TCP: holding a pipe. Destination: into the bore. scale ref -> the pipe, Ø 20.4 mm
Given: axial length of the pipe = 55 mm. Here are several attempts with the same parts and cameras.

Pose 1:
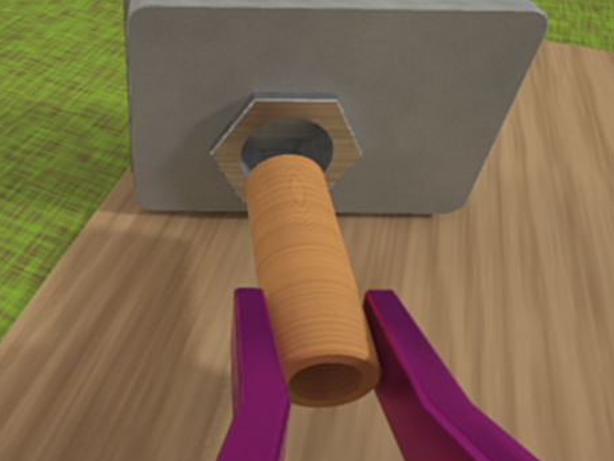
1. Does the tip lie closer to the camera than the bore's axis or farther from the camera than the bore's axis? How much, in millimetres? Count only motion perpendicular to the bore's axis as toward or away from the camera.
Closer, 1.2 mm

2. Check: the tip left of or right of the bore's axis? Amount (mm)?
Left, 2.2 mm
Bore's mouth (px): (286, 155)
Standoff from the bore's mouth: 12.9 mm

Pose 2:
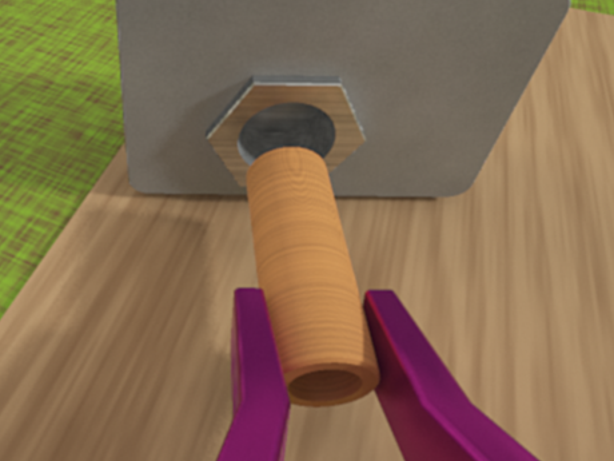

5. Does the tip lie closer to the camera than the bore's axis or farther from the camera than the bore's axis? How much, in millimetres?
Farther, 2.4 mm

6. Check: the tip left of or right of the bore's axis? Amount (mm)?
Left, 1.8 mm
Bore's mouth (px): (286, 140)
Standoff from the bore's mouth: 10.6 mm

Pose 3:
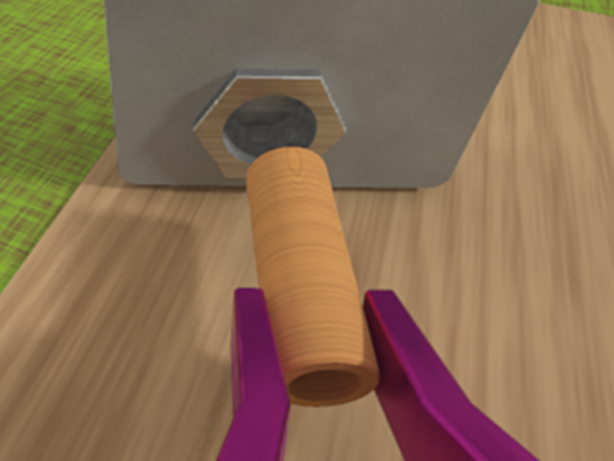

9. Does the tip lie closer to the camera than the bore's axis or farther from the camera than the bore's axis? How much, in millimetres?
Farther, 1.4 mm

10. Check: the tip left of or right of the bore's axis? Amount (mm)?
Right, 2.2 mm
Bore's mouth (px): (269, 132)
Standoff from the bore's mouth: 16.1 mm

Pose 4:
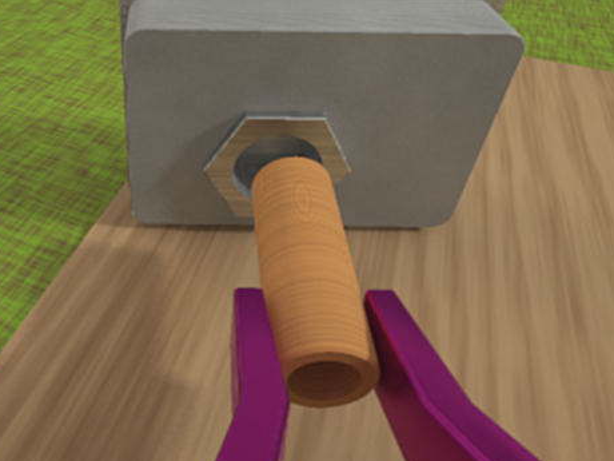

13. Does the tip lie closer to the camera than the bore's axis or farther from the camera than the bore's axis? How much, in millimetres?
Closer, 6.2 mm

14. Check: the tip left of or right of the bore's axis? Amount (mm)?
Right, 2.6 mm
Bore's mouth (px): (277, 171)
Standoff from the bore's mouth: 15.0 mm

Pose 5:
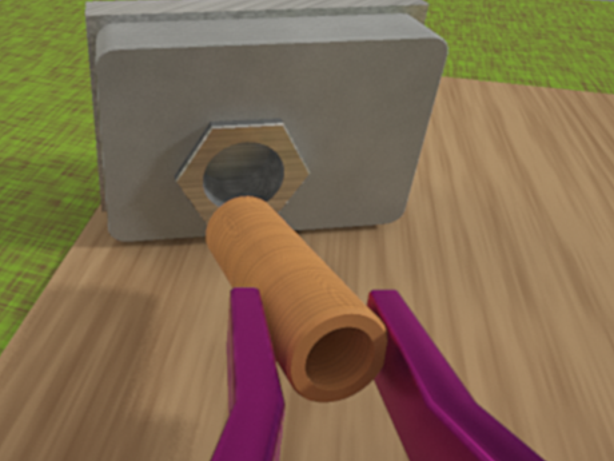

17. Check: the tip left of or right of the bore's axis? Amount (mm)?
Left, 5.5 mm
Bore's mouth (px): (243, 177)
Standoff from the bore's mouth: 25.7 mm
